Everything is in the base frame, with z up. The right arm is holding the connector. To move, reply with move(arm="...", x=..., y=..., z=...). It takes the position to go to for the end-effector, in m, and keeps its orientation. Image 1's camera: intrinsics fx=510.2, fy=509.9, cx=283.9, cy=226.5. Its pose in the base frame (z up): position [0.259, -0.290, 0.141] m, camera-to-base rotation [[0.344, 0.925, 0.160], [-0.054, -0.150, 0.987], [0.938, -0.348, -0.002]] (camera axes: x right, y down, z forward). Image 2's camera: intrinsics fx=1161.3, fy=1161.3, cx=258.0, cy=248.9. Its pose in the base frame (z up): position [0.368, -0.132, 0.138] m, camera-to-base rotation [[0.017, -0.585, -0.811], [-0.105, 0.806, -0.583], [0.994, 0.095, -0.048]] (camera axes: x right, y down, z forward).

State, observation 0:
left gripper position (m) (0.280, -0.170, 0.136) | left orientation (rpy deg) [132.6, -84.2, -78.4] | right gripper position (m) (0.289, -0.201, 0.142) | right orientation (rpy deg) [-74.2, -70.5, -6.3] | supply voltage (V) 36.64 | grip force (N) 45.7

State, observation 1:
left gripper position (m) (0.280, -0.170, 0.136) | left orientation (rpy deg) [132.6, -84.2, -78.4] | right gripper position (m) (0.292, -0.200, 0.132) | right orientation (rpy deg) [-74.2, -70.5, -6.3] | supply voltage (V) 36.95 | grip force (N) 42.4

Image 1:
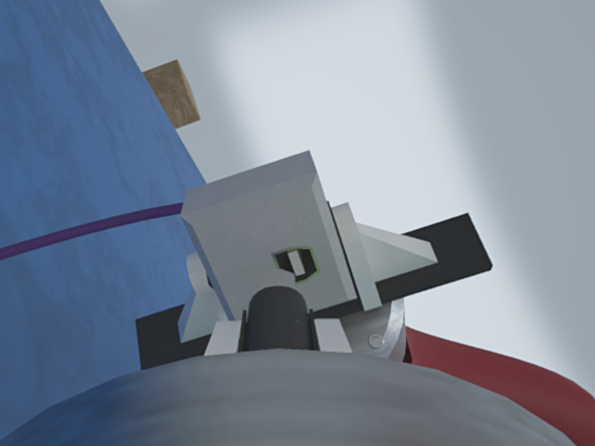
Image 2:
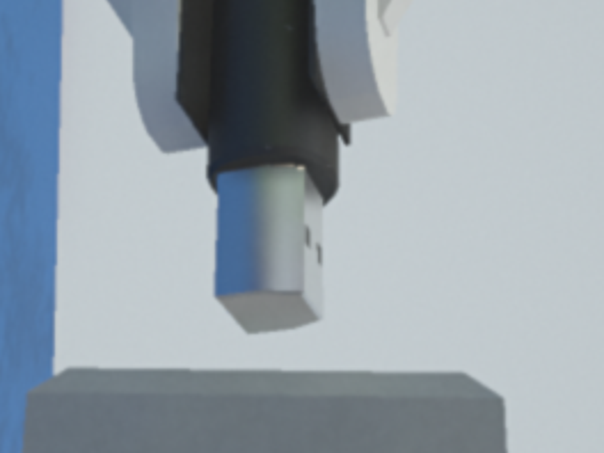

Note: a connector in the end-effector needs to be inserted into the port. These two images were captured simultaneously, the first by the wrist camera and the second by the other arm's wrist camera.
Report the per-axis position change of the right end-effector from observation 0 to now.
(0.003, 0.001, -0.010)
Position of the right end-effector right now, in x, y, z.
(0.292, -0.200, 0.132)
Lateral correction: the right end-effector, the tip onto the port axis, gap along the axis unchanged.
move(arm="right", x=0.294, y=-0.200, z=0.137)
